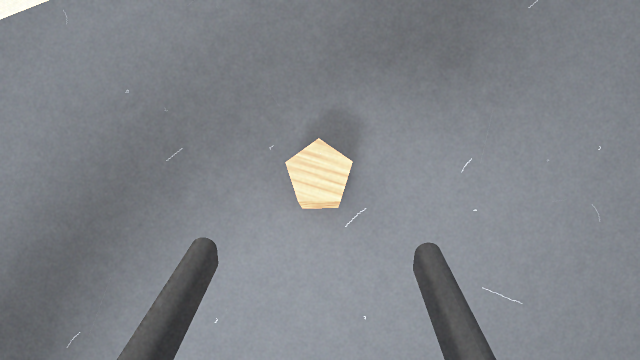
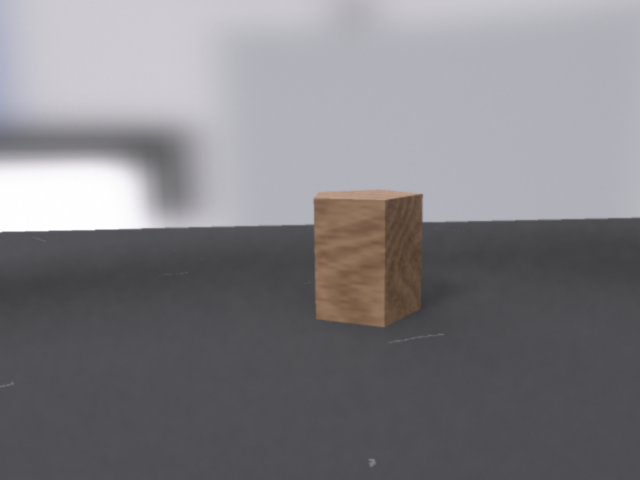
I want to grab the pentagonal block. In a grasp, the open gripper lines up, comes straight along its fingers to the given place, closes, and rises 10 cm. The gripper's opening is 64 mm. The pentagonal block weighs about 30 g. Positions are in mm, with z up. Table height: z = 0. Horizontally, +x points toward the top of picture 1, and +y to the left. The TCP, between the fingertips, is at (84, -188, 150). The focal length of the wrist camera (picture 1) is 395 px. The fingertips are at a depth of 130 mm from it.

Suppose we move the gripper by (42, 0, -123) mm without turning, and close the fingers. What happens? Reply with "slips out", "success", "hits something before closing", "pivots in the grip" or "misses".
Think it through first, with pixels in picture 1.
Open fingertips: (270, 185) and (368, 187)
Their height above the table: 27 mm
Way in: clear.
The fingers overlap it by 21 mm from their tips.
Width at the pads: 34 mm
Once gripped, the pads press on it about 20° from head-on.
Weight: about 30 g
Center of mass: (319, 178)
The pads can hold that.
Answer: success

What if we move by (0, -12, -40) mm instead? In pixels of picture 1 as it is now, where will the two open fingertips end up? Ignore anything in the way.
(270, 252) and (420, 255)

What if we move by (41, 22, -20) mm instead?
(180, 147) and (341, 150)

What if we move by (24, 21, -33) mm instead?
(192, 195) and (344, 198)

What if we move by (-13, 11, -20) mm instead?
(201, 287) and (372, 292)
